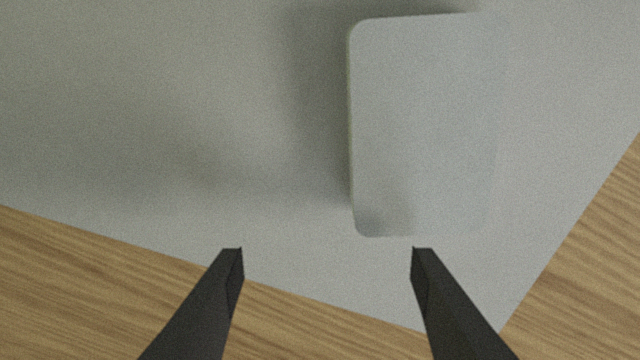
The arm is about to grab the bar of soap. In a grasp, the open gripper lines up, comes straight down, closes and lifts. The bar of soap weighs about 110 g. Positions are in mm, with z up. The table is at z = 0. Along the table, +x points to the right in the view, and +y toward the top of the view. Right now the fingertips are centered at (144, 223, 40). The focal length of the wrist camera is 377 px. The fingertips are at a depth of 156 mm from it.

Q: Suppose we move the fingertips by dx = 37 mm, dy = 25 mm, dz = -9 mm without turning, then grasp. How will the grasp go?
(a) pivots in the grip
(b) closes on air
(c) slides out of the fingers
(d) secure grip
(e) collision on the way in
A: b

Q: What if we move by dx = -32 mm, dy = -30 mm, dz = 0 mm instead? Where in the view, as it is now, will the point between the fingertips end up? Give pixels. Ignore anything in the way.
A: (254, 319)

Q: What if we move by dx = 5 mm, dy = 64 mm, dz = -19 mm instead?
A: (341, 98)

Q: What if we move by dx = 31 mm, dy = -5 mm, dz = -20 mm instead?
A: (393, 247)

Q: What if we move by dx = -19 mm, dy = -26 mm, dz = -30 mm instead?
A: (288, 271)
